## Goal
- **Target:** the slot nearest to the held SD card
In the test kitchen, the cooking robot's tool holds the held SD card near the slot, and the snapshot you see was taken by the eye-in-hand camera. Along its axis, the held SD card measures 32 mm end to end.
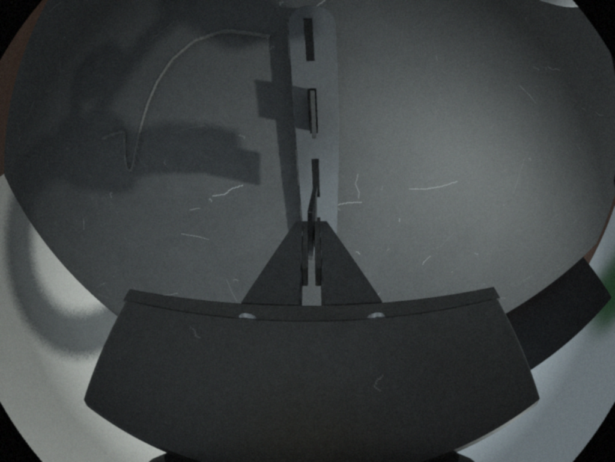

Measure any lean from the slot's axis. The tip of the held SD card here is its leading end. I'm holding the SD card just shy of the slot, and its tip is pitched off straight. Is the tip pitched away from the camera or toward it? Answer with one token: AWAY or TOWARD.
AWAY
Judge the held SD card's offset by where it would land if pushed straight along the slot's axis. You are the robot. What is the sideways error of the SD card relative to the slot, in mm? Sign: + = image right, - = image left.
-1.0 mm
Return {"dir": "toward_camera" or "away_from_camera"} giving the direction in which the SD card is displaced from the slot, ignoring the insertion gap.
{"dir": "away_from_camera"}
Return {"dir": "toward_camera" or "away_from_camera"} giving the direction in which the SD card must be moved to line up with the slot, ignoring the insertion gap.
{"dir": "toward_camera"}
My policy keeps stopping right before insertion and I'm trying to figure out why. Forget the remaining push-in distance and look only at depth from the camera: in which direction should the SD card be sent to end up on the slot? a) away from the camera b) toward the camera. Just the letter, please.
b
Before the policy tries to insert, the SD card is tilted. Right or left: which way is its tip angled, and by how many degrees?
Right, 5 degrees
